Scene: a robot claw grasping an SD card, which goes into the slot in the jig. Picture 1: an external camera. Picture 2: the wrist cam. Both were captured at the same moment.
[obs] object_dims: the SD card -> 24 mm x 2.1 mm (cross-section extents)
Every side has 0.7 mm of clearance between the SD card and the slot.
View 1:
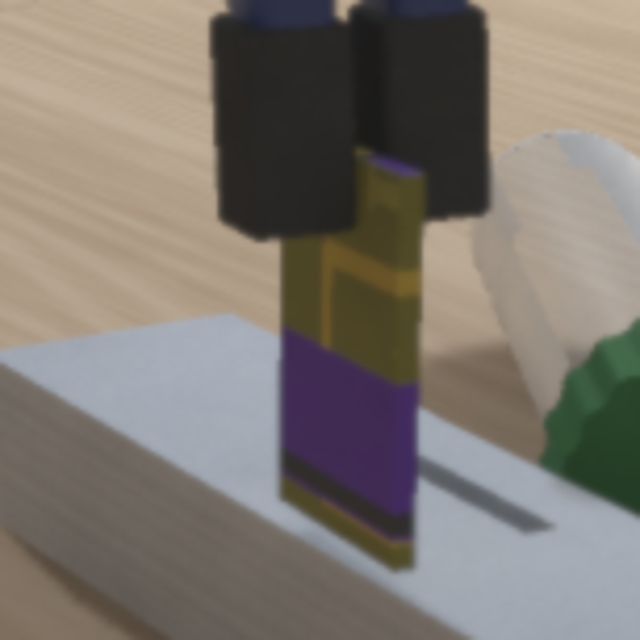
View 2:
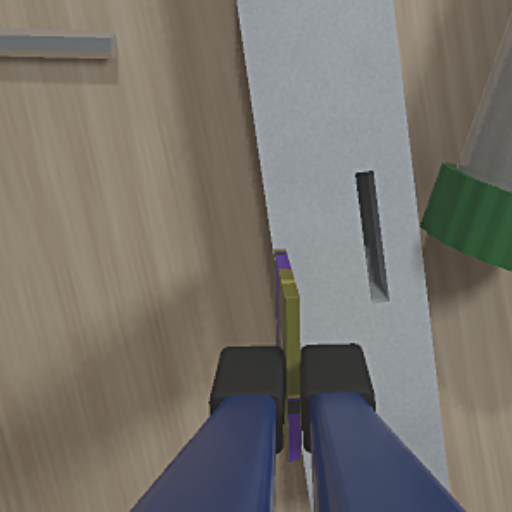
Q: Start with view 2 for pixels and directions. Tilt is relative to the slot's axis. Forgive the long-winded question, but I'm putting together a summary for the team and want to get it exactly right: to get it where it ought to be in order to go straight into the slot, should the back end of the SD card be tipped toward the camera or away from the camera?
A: Away
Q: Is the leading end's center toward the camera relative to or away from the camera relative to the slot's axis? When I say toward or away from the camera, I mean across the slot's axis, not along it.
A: Away
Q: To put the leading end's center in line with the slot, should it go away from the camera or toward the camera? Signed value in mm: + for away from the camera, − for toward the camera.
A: -10.0
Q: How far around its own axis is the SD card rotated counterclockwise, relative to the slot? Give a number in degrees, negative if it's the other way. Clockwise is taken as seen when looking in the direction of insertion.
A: -7.0
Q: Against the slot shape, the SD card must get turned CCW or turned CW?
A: CCW
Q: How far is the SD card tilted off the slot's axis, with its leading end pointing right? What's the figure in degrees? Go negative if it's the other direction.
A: -3.9
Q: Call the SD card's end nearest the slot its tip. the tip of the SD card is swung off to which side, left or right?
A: left
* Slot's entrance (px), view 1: (464, 489)
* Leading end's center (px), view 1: (344, 534)
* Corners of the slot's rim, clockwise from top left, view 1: (374, 453), (407, 447), (559, 527), (526, 534)
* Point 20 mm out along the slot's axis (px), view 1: (464, 270)
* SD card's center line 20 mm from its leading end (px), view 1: (348, 296)
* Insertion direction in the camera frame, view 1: [-0.02, 0.92, 0.40]
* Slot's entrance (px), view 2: (372, 238)
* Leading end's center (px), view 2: (281, 313)
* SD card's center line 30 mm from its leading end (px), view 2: (292, 374)
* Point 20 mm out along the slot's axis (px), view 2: (387, 270)
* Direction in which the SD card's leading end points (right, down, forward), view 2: [-0.11, -0.08, 0.99]
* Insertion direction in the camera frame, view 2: [-0.05, -0.14, 0.99]
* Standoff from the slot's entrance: 2.7 mm
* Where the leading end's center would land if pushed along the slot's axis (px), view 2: (281, 308)
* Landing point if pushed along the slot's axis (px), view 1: (344, 564)
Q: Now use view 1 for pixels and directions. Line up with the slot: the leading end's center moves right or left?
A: Right
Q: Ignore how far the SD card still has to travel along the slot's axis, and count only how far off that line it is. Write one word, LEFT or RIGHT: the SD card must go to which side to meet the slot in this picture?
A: RIGHT
